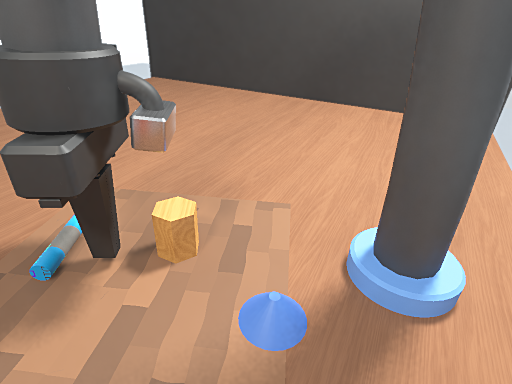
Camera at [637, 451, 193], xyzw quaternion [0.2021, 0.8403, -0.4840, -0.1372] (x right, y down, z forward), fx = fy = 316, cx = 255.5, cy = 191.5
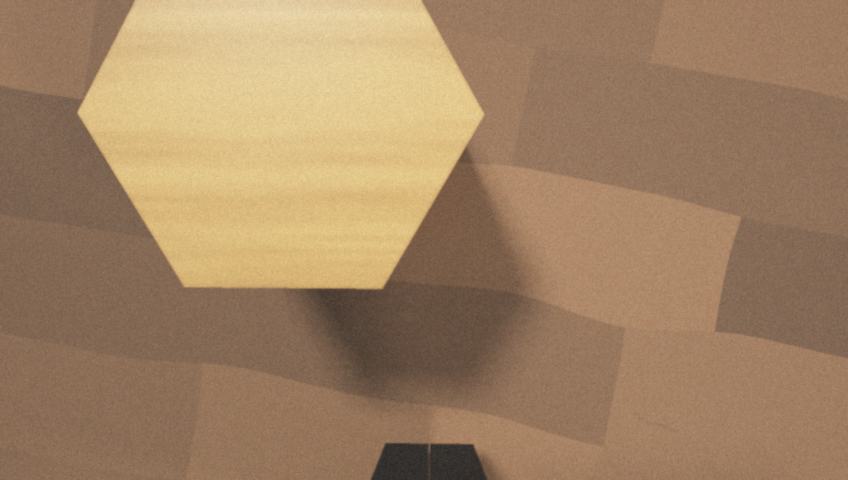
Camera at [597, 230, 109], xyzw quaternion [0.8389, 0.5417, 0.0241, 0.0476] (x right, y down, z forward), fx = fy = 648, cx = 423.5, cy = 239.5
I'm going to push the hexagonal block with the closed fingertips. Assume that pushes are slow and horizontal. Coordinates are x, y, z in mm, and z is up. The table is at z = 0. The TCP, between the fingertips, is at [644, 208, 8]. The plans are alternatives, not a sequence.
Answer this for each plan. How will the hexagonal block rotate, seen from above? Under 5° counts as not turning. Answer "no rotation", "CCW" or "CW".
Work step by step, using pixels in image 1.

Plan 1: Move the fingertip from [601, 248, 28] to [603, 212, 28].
Center of mass: [176, 229]
Path: [167, 249] to [154, 225]
Looking along the push, its line passes 17 mm left of the center of mass.
Pushing on the left turns it clockwise.
Answer: CW

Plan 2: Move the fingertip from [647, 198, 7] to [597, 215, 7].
Center of mass: [176, 229]
Path: [103, 248] to [164, 244]
The line of the push goes through the center of mass.
That leaves almost no lever to turn it.
Answer: no rotation
